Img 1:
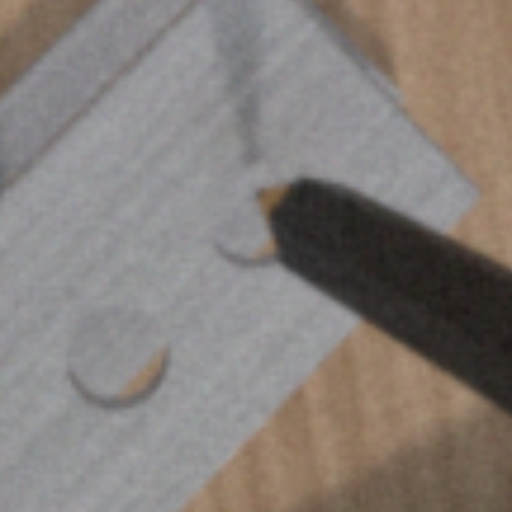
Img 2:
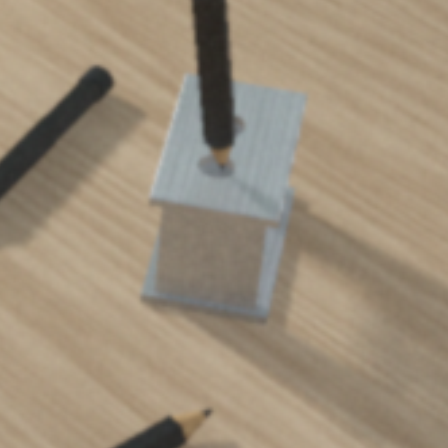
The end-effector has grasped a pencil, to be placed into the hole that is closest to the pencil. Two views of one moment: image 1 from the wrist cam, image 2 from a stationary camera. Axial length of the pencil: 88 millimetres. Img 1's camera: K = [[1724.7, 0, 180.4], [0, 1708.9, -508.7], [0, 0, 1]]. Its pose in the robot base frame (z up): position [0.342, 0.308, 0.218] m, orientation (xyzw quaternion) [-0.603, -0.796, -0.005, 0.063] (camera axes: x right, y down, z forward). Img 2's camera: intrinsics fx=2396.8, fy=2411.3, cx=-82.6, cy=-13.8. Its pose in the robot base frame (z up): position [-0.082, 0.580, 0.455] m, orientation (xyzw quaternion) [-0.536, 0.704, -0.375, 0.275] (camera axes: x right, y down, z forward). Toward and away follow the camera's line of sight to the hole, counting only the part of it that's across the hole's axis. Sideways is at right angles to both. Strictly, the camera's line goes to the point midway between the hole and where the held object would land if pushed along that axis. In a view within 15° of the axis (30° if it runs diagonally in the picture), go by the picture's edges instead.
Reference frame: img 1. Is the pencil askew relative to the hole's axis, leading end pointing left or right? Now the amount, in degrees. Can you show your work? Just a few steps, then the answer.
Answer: Leading end at [259, 194]
30 mm back along its center line: [393, 271]
If it were straight, that would be at [313, 313]
The difference has a component of 91.3 px right
At about 11.76 px/mm, that's 91.3 / 11.76 = 7.8 mm
Its tail end leans asin(7.8 / 30) = 15° that way, so its leading end points left
So: 15° left

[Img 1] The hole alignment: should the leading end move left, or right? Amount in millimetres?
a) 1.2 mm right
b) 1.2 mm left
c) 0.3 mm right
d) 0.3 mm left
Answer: b

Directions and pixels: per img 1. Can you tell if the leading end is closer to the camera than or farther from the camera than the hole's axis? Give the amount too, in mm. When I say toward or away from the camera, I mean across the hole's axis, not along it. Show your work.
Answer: Img 1: leading end at [259, 194], hole at [256, 216]
Img 2: leading end at [222, 168], hole at [216, 166]
Let g be the gap along the axis, d the offset away from img 1's camera, and s the offset to the right in img 1
s ≈ 1.2 mm
In img 1 it looks -1.8 mm out along the axis: 0.36 g + 0.93 d - 0.01 s = -1.8
In img 2 it looks -0.3 mm out along the axis: 0.79 g + 0.26 d - 0.56 s = -0.3
Solving: g = 1.3 mm, d = -2.4 mm
So: 2.4 mm closer
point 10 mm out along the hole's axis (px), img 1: [271, 252]
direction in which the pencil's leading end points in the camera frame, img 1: [-0.34, 0.16, 0.93]
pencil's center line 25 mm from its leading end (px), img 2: [217, 109]
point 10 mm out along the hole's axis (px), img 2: [219, 137]
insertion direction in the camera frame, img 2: [-0.01, 0.82, 0.57]
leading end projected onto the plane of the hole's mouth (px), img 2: [222, 171]
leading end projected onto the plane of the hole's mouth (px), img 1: [257, 190]

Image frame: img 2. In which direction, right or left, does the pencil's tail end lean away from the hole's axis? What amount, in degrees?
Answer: 7° left

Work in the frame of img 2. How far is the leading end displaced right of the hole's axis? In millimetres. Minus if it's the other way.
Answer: 1.6

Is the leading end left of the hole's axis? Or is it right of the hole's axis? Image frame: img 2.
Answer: right

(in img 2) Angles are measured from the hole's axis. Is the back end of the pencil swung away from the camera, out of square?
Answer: No

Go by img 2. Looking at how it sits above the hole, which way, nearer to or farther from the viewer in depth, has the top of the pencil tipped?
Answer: Toward the viewer
